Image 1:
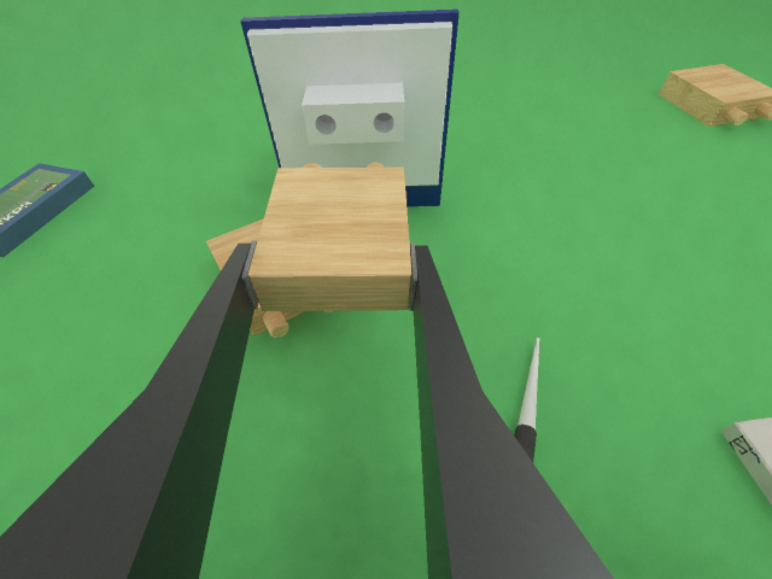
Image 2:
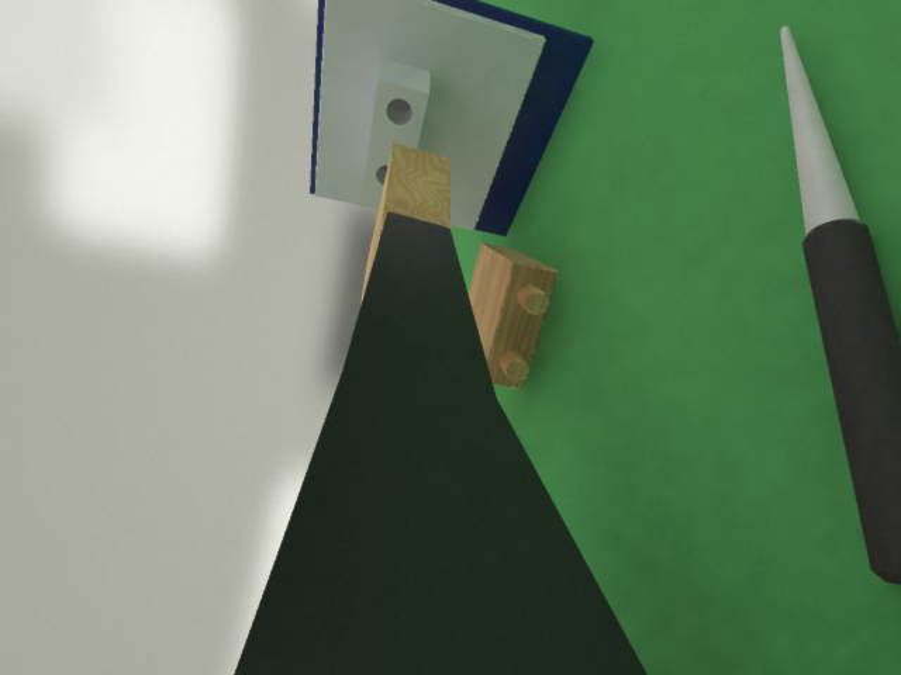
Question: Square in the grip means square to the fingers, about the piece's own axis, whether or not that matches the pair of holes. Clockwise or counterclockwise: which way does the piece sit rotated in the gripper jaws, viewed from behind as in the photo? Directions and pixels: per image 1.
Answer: Counterclockwise

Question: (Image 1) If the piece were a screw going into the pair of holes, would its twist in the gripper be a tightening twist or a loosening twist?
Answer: It would be a loosening twist of 1.6 degrees.

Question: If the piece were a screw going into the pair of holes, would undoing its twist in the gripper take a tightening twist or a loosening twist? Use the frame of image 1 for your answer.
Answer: It would take a tightening twist of 1.6 degrees.

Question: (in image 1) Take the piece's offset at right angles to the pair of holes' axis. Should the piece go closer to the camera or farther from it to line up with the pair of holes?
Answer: Closer

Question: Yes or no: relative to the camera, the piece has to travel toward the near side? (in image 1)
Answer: Yes

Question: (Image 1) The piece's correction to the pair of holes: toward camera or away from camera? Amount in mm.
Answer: Toward camera, 7 mm.

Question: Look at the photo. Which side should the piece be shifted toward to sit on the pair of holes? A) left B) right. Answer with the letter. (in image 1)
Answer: B

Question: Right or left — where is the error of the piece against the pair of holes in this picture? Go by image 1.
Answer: Left

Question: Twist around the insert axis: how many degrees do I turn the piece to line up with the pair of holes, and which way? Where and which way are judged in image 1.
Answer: 1.6°, counterclockwise

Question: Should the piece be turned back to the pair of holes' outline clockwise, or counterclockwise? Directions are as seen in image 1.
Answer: counterclockwise

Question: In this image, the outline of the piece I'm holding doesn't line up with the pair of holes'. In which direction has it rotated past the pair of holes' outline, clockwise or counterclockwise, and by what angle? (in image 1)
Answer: Clockwise, 1.6°.
